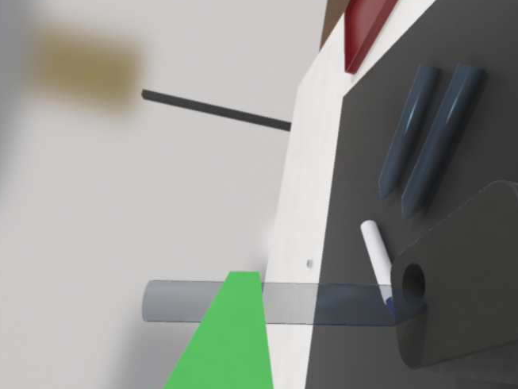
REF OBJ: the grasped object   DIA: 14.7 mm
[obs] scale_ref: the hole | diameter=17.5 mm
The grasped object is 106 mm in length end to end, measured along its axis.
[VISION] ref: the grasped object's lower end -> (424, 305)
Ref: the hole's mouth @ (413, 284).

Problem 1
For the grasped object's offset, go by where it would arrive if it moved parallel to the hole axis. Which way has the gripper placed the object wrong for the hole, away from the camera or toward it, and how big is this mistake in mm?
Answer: Toward the camera, 9.6 mm.
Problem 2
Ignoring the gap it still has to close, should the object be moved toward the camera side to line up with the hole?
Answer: No
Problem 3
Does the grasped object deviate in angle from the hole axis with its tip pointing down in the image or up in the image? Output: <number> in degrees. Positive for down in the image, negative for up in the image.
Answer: -8
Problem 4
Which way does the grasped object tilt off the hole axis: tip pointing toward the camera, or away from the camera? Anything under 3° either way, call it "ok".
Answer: toward
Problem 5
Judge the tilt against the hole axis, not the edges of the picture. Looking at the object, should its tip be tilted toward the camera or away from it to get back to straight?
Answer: away
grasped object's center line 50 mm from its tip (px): (294, 303)
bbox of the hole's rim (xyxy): [402, 262, 425, 307]
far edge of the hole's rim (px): (402, 283)
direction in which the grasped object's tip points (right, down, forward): [1.00, 0.02, 0.00]
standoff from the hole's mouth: 0.6 mm
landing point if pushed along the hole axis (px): (426, 305)
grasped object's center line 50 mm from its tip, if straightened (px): (299, 284)
